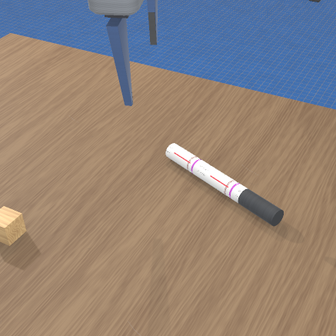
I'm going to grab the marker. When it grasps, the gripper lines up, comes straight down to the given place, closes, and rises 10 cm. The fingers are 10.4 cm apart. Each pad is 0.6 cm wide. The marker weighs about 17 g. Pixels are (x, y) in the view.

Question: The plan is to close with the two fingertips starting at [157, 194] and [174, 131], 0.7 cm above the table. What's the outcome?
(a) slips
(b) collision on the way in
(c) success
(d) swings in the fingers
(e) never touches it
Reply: a
